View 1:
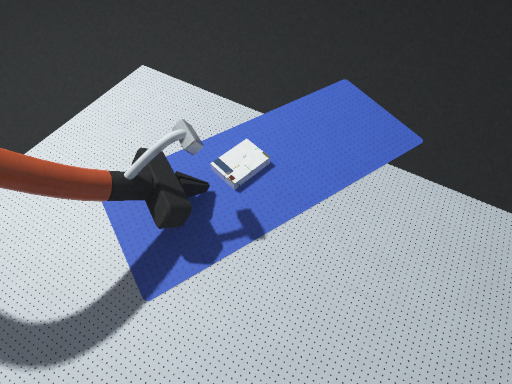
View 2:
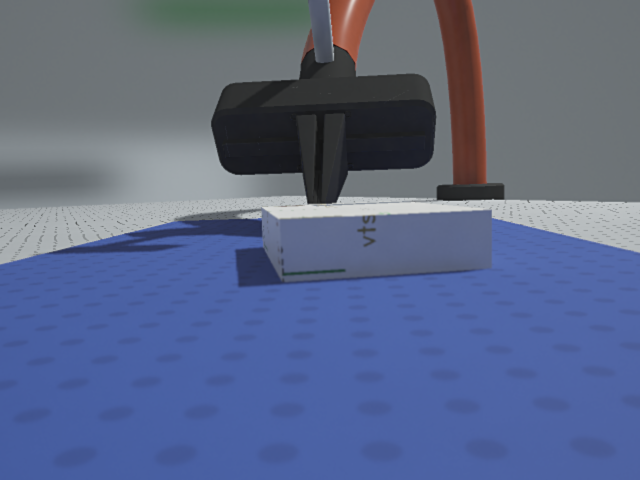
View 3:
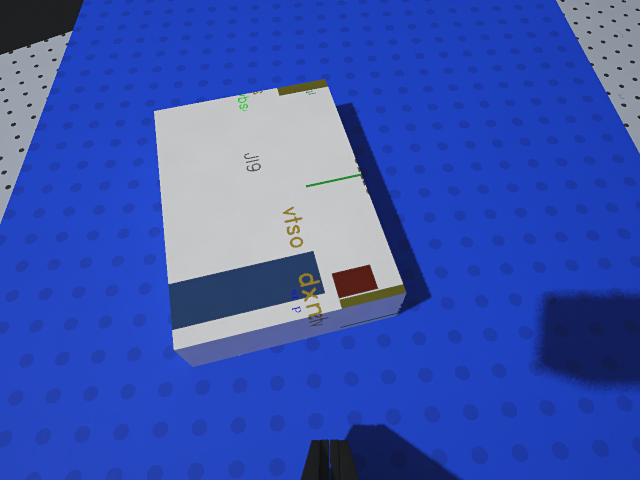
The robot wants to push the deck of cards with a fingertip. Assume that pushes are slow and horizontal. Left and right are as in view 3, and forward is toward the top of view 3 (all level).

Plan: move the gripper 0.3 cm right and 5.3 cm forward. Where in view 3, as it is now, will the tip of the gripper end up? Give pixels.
(336, 276)

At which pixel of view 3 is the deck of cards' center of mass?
(266, 205)

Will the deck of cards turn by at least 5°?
Yes
